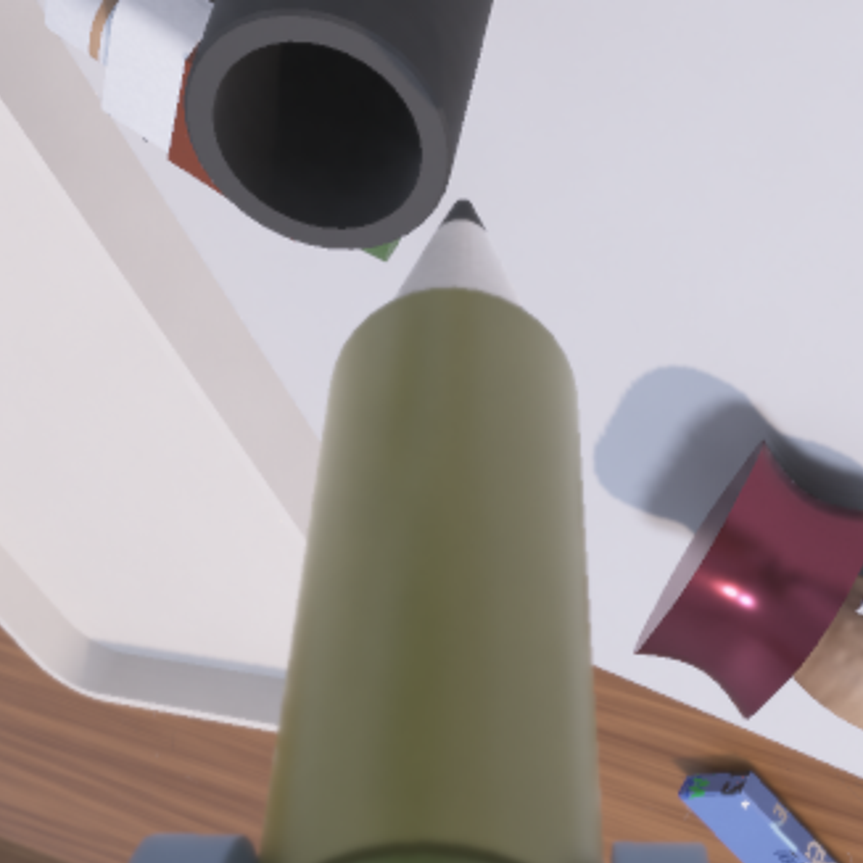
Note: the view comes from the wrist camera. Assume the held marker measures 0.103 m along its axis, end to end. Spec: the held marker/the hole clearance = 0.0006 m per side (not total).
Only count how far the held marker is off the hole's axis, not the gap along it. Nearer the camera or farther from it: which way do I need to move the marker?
Farther from it.
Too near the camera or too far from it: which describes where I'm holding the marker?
Too near the camera.
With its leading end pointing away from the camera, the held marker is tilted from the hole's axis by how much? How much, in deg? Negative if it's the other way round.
18
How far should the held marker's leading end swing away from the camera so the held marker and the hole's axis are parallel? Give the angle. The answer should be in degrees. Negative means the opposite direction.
-18
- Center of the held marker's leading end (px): [463, 209]
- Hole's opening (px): [317, 140]
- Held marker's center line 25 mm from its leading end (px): [456, 343]
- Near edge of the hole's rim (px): [337, 49]
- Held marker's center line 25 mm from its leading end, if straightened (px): [412, 421]
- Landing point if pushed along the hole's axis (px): [481, 131]
